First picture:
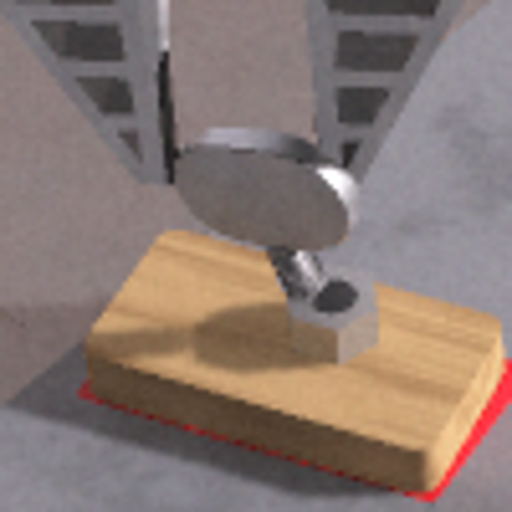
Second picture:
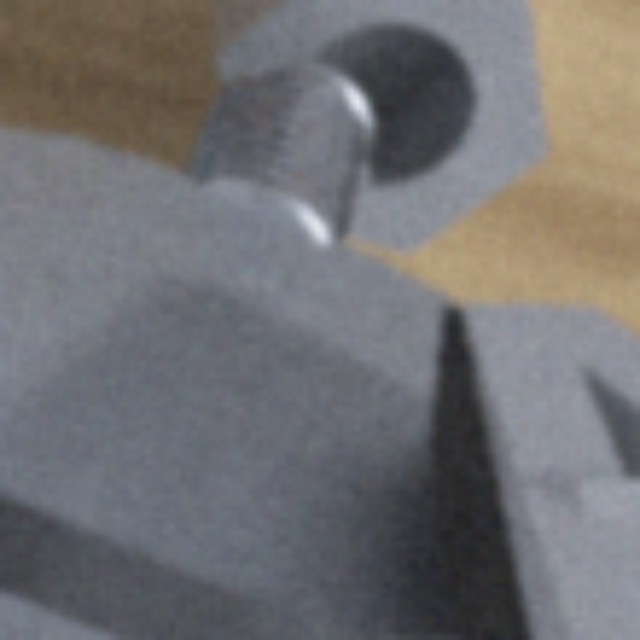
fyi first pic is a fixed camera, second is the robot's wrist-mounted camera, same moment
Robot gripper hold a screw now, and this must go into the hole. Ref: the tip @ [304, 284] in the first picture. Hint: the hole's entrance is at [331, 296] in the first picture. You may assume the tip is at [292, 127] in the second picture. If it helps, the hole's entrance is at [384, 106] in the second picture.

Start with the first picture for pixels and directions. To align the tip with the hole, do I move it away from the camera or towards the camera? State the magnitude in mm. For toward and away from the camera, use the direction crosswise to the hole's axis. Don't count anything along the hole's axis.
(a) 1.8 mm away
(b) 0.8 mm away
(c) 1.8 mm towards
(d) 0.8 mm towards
d

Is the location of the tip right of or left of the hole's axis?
left

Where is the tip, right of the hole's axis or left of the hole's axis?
left

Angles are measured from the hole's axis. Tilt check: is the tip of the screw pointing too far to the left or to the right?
right

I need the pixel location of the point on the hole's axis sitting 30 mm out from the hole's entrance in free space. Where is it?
[324, 163]

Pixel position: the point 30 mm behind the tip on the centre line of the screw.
[252, 158]

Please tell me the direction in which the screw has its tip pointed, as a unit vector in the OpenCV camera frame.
[0.32, 0.72, 0.62]

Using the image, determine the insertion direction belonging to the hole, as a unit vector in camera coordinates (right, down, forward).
[0.08, 0.76, 0.64]

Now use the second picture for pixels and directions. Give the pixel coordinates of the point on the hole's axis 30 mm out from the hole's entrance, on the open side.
[459, 476]

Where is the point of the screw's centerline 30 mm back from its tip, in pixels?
[149, 523]

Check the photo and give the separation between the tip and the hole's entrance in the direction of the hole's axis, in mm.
2.4 mm

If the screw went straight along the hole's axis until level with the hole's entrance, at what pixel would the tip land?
[289, 104]

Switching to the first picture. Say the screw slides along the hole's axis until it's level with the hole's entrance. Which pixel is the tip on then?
[305, 294]

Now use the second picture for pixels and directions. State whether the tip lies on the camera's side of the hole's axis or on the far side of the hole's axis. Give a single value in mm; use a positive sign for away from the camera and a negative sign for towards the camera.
-1.0

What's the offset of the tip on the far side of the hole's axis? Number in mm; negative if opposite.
-1.0
